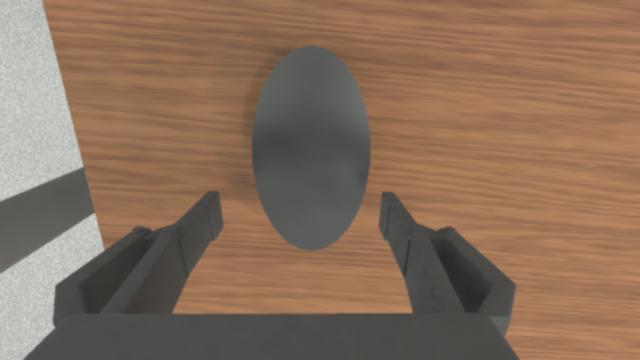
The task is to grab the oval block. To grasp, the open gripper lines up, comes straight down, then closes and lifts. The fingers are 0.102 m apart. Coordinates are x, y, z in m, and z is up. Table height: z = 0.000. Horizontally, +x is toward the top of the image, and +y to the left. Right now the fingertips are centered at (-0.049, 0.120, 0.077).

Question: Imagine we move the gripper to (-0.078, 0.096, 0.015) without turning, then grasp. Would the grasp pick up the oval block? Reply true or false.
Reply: false
